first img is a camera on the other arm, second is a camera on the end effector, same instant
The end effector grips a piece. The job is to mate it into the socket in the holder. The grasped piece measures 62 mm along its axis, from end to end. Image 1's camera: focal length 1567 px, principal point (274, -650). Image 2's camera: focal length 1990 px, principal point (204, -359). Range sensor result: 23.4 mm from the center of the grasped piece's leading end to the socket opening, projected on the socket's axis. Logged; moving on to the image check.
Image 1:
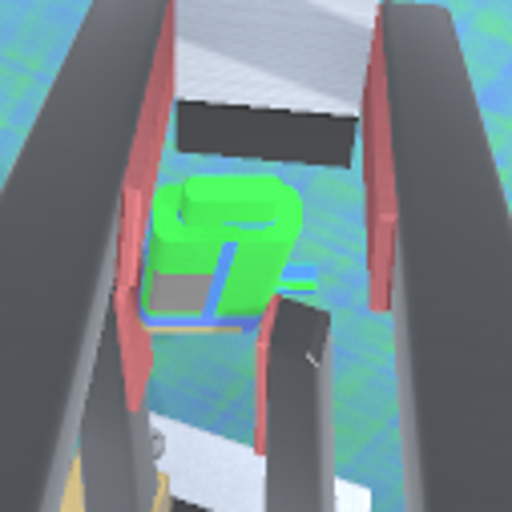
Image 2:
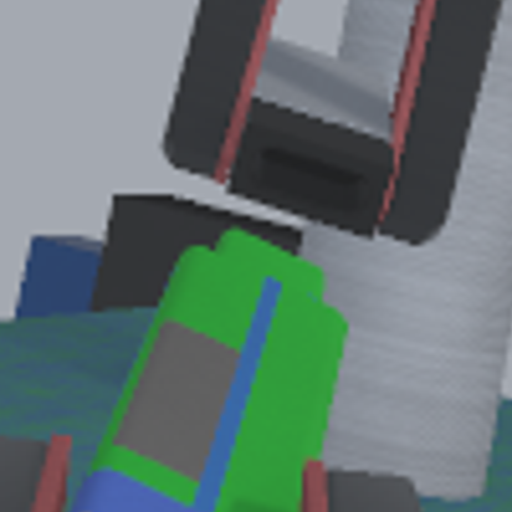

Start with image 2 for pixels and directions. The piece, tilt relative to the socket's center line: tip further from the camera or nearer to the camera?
Nearer
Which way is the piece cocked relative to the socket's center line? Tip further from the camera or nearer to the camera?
Nearer
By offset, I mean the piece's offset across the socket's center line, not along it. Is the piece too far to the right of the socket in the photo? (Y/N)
N
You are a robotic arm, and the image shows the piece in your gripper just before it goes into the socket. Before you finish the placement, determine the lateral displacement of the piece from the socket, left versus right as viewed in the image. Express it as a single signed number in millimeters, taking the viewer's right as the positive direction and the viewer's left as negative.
-3.2 mm
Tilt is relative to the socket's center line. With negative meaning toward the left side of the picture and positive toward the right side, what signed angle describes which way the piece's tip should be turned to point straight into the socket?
-5°
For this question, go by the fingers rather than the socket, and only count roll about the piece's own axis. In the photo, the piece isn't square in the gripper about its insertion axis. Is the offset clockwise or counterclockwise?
Clockwise
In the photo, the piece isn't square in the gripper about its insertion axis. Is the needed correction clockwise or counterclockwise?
Counterclockwise
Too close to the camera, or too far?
Too far.
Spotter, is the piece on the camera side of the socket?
No
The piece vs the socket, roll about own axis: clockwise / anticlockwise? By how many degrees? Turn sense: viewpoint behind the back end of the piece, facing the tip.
Clockwise, 6 deg
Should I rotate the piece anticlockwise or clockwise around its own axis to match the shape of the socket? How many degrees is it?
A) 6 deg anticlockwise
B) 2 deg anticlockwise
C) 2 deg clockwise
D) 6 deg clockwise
A
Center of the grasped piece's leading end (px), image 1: (234, 188)
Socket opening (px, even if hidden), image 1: (266, 117)
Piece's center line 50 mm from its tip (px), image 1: (205, 289)
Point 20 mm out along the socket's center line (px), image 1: (259, 196)
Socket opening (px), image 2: (309, 181)
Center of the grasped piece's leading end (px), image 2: (273, 259)
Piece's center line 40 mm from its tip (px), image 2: (206, 466)
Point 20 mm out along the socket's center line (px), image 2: (306, 240)
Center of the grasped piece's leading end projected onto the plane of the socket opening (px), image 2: (280, 189)
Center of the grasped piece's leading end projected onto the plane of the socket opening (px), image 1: (239, 96)
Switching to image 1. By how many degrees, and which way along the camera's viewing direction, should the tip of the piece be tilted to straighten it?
7° away from the camera
